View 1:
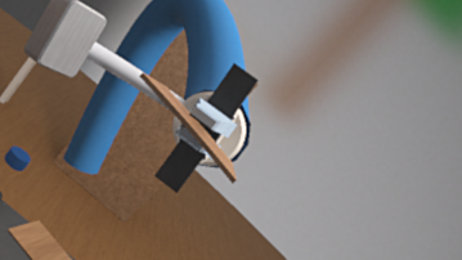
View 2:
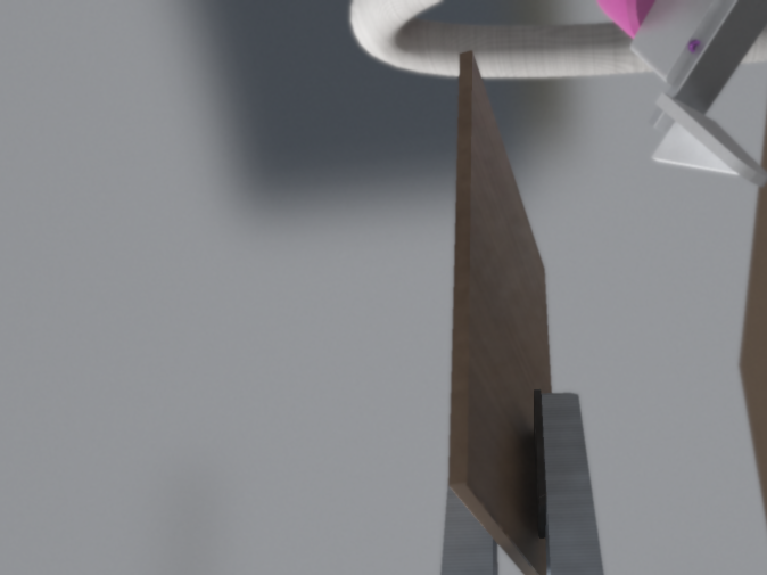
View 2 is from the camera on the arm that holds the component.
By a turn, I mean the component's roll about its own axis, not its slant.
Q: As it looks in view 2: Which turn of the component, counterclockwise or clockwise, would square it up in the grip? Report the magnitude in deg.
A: 13.0 degrees clockwise

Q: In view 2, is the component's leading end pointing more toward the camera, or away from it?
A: away
